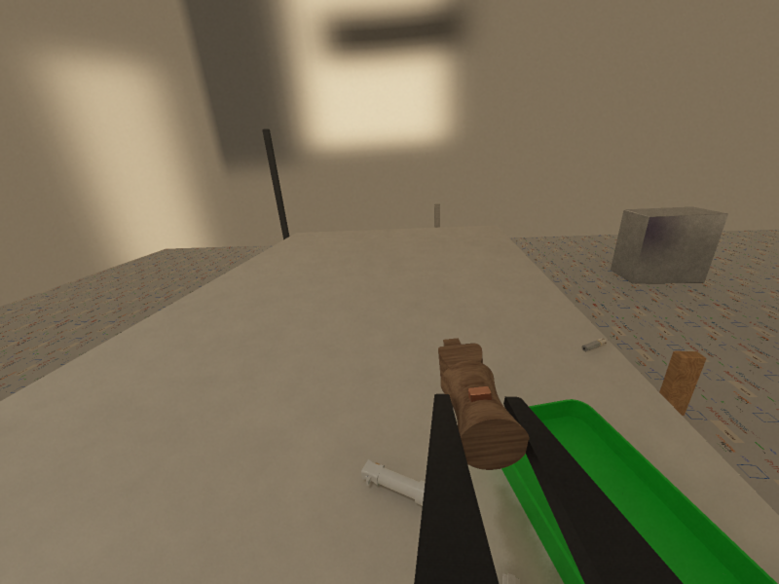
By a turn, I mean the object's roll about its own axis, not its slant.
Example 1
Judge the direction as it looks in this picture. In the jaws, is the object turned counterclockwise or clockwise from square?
counterclockwise

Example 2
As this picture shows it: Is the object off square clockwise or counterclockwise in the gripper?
counterclockwise
